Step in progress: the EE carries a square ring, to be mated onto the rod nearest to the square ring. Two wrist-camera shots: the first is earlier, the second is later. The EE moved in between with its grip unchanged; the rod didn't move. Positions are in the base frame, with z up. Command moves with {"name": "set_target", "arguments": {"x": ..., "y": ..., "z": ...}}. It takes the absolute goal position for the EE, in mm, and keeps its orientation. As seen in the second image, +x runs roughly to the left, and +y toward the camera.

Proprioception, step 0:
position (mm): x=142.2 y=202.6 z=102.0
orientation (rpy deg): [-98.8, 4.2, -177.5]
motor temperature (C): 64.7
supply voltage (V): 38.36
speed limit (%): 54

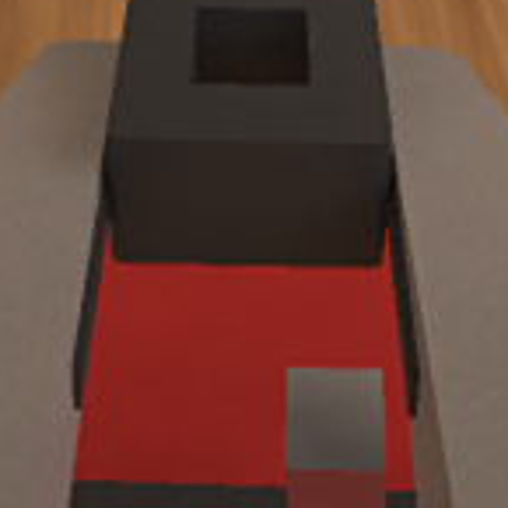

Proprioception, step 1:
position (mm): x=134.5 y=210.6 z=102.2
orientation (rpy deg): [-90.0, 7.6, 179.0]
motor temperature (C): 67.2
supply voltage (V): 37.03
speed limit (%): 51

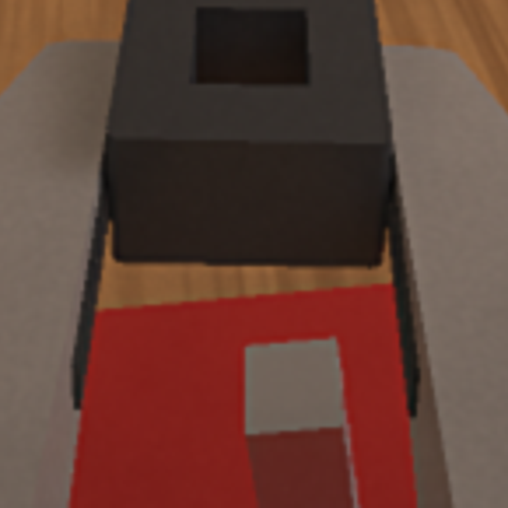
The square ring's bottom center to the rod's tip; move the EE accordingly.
{"name": "set_target", "arguments": {"x": 133.5, "y": 210.6, "z": 70.8}}
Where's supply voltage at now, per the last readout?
37.03 V
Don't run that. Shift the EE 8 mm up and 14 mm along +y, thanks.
{"name": "set_target", "arguments": {"x": 134.5, "y": 224.6, "z": 110.2}}
